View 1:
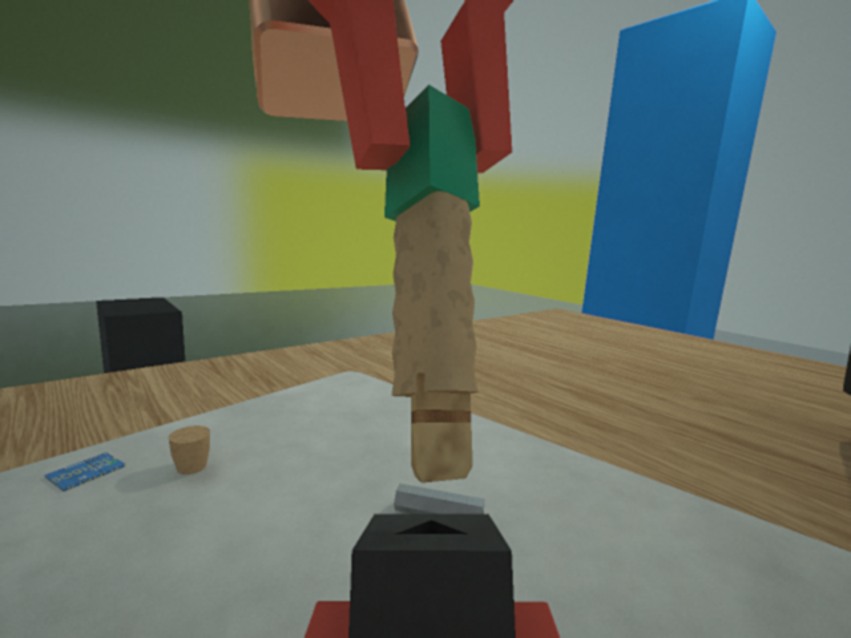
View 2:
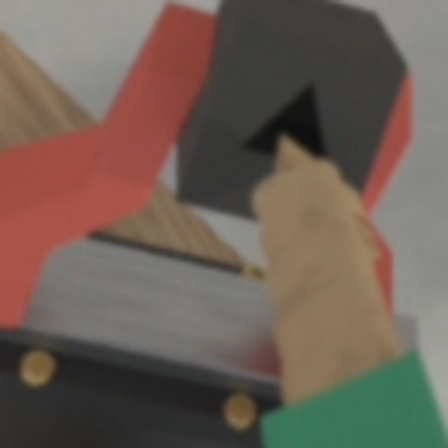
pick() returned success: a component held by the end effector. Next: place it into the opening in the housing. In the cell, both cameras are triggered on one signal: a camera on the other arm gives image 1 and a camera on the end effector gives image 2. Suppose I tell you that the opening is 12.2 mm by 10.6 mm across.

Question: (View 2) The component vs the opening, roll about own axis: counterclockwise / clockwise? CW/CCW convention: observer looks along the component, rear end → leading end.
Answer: Counterclockwise
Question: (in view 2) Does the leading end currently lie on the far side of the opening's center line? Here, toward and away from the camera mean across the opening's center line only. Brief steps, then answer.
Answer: View 2: leading end at (299, 179), opening at (294, 133)
View 1: leading end at (434, 479), opening at (431, 529)
Let g be the gap along the axis, d the offset away from view 2's camera, and s the offset to the right in view 2
s ≈ -0.7 mm
In view 2 it looks 5.2 mm out along the axis: 0.41 g + 0.91 d + 0.01 s = 5.2
In view 1 it looks 7.4 mm out along the axis: 0.98 g - 0.18 d + 0.12 s = 7.4
Solving: g = 8.0 mm, d = 2.1 mm
=> Yes
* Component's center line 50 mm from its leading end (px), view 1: (430, 209)
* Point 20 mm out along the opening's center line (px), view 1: (431, 407)
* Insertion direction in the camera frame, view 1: [0.00, 0.97, -0.24]
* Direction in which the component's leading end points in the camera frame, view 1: [0.01, 0.97, -0.25]
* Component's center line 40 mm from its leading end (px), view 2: (352, 389)
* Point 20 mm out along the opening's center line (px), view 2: (313, 210)
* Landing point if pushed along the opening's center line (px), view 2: (292, 150)
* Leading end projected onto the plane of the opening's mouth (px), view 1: (434, 532)
